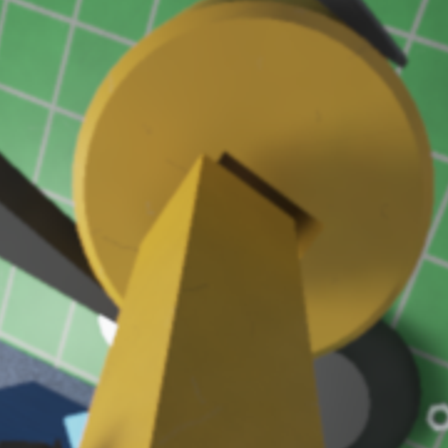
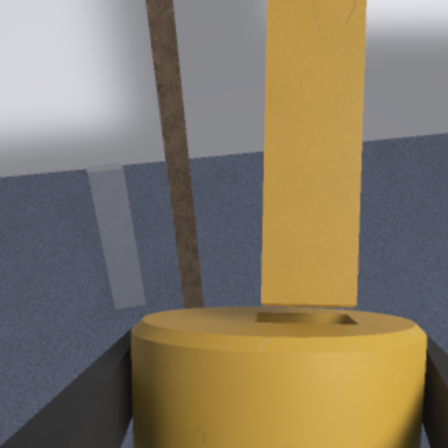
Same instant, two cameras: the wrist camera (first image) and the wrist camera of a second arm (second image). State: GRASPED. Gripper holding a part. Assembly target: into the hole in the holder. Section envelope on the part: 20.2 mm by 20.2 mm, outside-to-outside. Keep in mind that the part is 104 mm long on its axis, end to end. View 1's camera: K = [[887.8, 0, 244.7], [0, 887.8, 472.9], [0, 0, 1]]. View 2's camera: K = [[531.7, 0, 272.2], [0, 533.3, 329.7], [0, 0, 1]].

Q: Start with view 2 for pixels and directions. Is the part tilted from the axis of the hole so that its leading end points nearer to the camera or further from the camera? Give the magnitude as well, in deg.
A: nearer, 3°

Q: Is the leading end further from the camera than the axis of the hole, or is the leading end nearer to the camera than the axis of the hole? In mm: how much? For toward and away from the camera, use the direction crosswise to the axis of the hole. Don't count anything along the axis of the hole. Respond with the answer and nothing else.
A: nearer, 4.7 mm

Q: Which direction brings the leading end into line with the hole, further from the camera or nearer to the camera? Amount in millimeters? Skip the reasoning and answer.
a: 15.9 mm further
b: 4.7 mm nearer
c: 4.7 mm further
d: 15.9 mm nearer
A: c
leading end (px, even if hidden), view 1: (217, 230)
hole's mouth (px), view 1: (239, 239)
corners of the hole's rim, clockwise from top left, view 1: (224, 150), (325, 225), (253, 319), (156, 251)
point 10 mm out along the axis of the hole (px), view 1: (237, 255)
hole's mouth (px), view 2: (304, 317)
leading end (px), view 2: (306, 305)
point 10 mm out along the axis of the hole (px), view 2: (305, 276)
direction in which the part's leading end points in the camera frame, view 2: [-0.02, 1.00, 0.08]
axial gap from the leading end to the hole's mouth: 3.4 mm
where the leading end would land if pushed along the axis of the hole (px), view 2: (306, 320)
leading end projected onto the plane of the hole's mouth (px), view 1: (218, 225)

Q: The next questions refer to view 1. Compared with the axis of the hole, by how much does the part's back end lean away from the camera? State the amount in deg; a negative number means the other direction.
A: 1

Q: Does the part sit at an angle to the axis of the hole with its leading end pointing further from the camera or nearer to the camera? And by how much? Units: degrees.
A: nearer, 1°
